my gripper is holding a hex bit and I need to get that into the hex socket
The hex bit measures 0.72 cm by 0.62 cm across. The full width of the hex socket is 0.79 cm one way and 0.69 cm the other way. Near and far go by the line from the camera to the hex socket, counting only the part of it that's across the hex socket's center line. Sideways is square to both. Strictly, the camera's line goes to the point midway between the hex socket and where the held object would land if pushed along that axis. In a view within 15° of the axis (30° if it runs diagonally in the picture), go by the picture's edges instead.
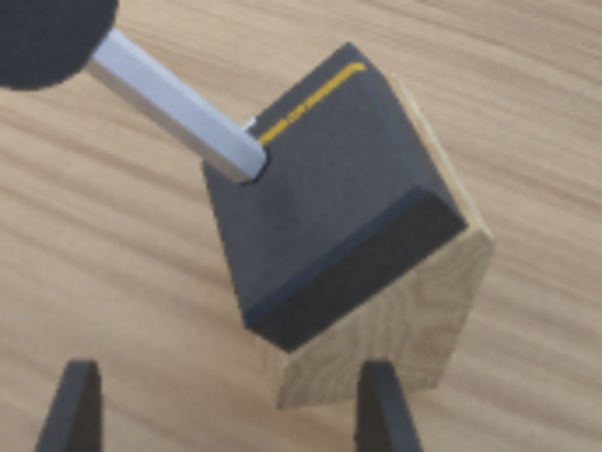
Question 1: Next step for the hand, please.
Move the hex bit 6 mm farther from the camera. Then guide it straight in.
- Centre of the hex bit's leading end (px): [250, 165]
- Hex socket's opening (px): [251, 164]
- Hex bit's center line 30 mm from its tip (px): [110, 57]
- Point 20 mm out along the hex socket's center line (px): [167, 99]
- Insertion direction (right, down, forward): [0.68, 0.49, 0.54]
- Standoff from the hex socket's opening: 5 mm
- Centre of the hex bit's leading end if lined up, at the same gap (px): [232, 149]
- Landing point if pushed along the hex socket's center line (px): [270, 180]
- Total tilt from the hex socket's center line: 0°
